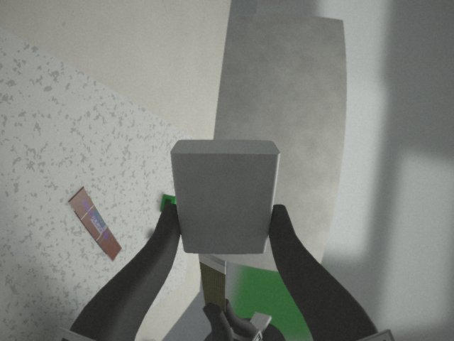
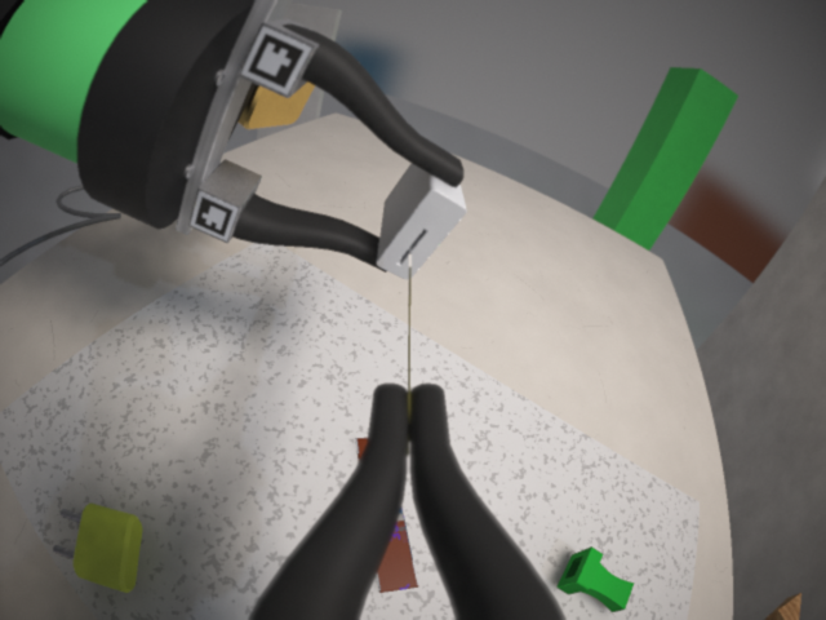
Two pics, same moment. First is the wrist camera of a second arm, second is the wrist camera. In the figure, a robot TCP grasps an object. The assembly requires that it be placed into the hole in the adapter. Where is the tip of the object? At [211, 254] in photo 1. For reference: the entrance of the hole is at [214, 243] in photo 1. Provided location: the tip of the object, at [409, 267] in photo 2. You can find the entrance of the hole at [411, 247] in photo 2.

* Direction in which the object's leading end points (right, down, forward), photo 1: [0.01, -0.90, -0.44]
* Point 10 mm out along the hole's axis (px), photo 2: [411, 266]
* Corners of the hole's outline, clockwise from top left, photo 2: [423, 229], [427, 231], [400, 265], [397, 263]
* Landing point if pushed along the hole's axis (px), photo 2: [409, 251]
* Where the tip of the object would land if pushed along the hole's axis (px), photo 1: [210, 242]
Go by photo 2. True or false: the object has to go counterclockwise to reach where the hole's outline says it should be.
False.
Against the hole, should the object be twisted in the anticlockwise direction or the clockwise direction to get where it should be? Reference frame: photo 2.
clockwise
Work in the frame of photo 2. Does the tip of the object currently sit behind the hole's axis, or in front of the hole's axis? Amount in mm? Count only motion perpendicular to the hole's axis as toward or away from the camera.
Behind, 1.6 mm
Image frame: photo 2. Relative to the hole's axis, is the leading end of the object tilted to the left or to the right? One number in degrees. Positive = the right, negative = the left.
0
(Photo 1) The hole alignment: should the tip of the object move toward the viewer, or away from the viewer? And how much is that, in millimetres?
Toward, 0.5 mm
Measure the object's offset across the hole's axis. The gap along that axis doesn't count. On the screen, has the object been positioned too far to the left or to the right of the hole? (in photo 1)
It has been positioned too far to the left.
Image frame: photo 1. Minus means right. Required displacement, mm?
-1.7 mm
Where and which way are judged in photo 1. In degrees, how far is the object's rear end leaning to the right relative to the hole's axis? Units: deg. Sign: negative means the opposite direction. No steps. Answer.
0
